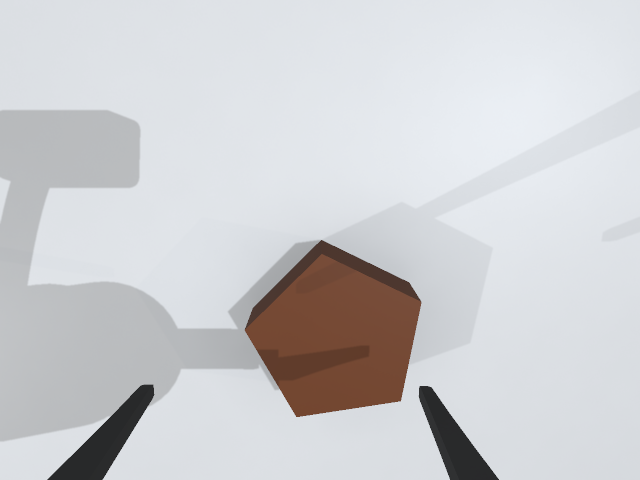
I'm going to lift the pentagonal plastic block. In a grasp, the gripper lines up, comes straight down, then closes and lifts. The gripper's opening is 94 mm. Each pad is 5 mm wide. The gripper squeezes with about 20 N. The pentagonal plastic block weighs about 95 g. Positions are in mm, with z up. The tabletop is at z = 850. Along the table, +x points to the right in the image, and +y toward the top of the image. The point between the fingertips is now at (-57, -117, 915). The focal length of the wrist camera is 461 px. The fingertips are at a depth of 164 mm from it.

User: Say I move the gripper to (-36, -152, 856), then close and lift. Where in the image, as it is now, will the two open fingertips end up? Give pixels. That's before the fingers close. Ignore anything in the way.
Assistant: (242, 389) and (432, 390)

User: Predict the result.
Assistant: A finger catches its edge, and pushes it aside.

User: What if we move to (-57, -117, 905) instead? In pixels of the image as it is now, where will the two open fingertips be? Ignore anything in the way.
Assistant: (163, 374) and (413, 376)

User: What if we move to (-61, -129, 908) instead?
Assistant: (151, 408) and (402, 410)

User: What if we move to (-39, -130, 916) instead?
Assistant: (206, 423) and (467, 425)

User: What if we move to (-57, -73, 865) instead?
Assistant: (184, 238) and (399, 240)

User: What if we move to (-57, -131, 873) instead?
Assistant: (188, 366) and (397, 367)

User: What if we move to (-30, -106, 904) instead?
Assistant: (236, 346) and (488, 347)

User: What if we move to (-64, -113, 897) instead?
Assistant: (150, 355) and (391, 357)

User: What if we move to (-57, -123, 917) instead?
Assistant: (152, 408) and (419, 410)
